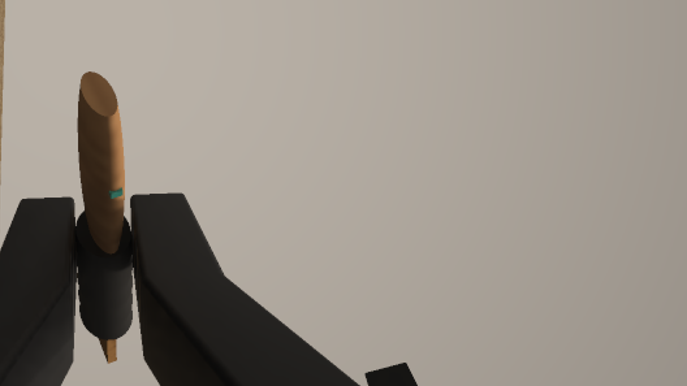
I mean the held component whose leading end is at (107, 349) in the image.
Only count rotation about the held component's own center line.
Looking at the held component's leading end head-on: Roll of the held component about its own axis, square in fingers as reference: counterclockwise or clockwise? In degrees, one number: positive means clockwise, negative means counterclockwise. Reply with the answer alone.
18
